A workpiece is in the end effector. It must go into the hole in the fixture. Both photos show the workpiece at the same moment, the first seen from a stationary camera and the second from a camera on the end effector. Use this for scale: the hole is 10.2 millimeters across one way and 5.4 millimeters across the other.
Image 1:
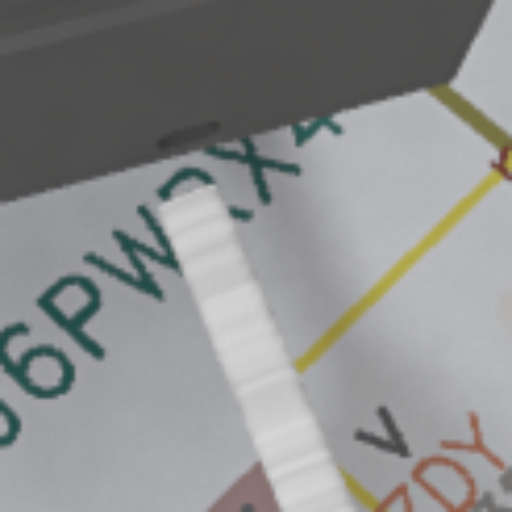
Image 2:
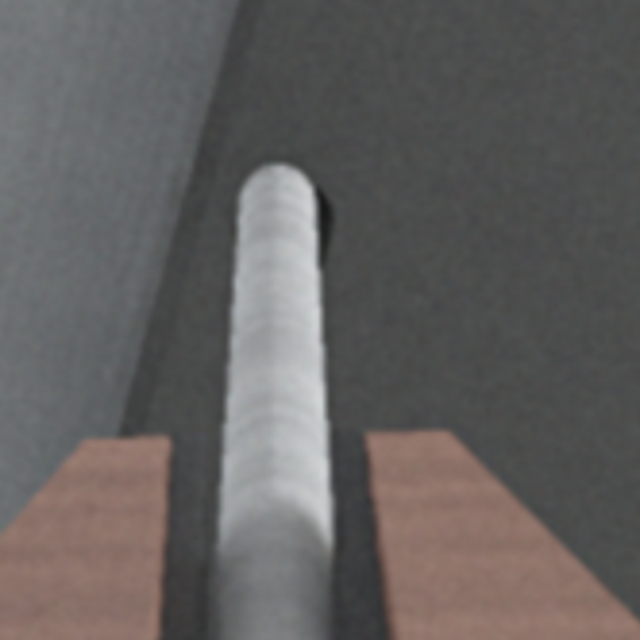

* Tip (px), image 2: (277, 238)
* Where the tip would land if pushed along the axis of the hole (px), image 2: (277, 200)

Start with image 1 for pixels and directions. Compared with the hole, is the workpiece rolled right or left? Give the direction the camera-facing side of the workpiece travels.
Left

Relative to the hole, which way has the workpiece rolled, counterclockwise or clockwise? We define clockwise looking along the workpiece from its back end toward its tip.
Counterclockwise
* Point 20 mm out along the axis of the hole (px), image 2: (289, 350)
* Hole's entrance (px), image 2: (287, 253)

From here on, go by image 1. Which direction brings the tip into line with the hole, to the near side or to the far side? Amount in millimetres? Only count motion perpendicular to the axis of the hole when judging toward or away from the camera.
Near side, 1 mm

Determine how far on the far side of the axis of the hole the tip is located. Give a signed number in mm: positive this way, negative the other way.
1
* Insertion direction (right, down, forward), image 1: [-0.29, -0.85, 0.44]
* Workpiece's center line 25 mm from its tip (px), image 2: (277, 369)
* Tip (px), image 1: (187, 198)
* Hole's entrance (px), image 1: (188, 135)
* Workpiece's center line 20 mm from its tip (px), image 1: (237, 315)
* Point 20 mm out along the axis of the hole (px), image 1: (237, 250)

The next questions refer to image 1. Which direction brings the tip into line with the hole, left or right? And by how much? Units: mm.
Right, 4 mm

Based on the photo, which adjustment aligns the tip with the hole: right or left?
Right
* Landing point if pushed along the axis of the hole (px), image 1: (165, 146)
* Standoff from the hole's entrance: 9 mm

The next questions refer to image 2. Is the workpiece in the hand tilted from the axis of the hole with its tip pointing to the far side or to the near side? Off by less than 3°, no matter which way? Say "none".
none
